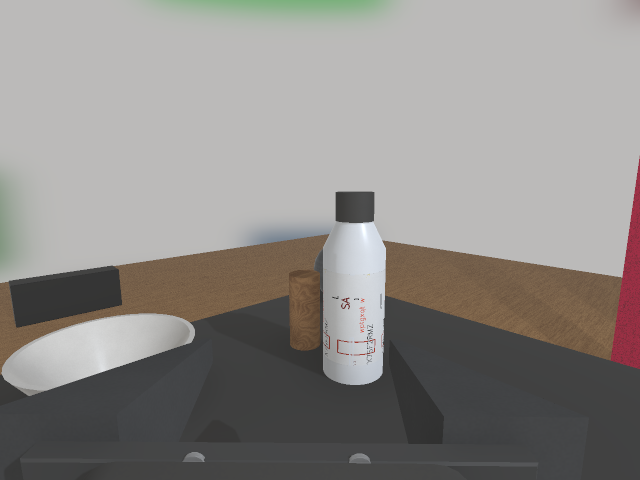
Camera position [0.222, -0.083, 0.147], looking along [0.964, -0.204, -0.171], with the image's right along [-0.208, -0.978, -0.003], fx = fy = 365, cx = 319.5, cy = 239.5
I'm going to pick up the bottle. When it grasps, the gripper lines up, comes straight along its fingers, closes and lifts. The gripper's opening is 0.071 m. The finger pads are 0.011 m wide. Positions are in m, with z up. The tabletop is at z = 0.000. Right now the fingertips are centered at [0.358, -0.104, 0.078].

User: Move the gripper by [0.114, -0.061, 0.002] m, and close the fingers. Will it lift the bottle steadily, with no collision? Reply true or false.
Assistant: true

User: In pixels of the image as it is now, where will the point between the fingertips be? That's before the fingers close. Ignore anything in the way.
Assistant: [358, 268]

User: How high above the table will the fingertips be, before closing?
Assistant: 0.081 m

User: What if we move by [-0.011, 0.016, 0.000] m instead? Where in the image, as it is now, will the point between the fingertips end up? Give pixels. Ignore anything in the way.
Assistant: [262, 368]

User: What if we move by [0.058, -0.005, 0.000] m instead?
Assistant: [293, 301]
